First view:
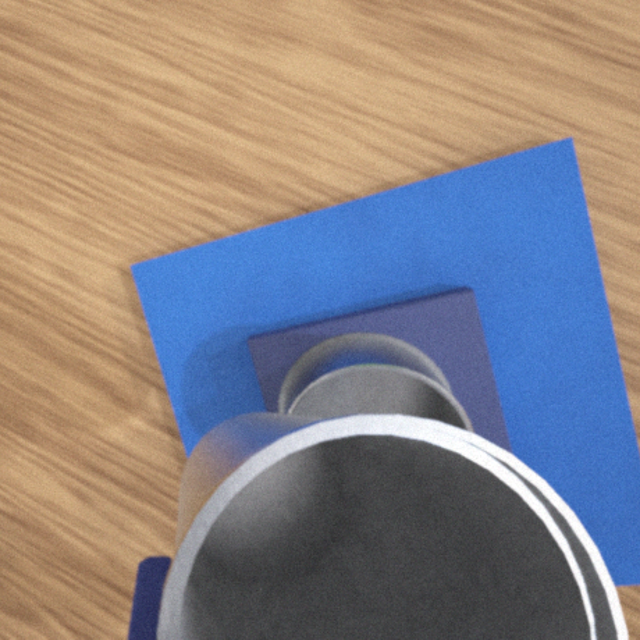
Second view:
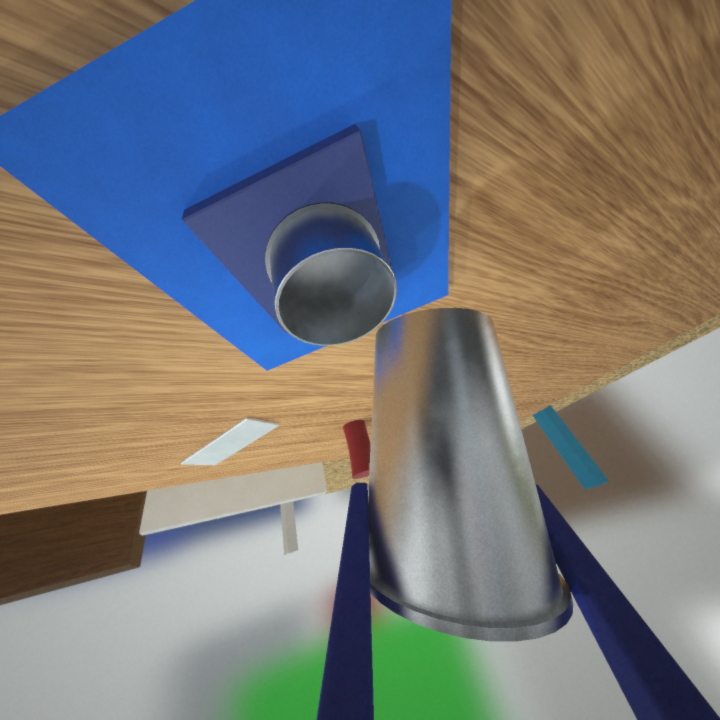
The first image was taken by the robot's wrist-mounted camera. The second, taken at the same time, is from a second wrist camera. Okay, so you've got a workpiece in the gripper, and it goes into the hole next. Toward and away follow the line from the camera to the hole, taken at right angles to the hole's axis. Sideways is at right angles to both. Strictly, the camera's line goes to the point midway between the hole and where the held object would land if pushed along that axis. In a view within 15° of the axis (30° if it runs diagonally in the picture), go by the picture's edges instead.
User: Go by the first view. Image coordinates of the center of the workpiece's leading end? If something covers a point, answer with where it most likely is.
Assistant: [262, 497]
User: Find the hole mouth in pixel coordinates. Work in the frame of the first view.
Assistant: [374, 452]
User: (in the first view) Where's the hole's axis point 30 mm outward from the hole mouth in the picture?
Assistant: [391, 509]
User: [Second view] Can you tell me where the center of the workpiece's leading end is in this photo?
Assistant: [431, 335]
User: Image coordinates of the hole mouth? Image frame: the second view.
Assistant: [339, 306]
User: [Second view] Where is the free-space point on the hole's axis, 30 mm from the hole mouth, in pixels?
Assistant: [357, 361]
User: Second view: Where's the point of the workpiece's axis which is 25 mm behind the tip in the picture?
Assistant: [437, 402]
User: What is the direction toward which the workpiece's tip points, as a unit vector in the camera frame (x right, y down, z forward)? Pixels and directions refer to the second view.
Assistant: [0.00, -0.95, 0.31]
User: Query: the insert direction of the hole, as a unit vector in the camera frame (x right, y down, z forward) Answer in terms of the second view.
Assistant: [-0.26, -0.79, 0.56]
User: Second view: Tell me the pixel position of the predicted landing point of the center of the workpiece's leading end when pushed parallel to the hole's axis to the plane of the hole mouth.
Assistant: [404, 289]
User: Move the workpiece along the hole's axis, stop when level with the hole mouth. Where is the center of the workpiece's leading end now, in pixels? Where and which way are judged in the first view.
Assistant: [269, 449]
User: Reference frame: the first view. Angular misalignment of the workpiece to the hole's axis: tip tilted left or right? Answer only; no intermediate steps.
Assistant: left
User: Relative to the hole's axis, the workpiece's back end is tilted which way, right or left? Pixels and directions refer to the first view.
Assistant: right
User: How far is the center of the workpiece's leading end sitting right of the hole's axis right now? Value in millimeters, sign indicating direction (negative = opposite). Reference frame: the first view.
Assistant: -29.8
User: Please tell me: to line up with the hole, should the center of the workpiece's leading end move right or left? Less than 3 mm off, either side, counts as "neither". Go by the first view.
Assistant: right
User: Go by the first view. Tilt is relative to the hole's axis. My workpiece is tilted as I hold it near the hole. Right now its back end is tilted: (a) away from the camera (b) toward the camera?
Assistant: b
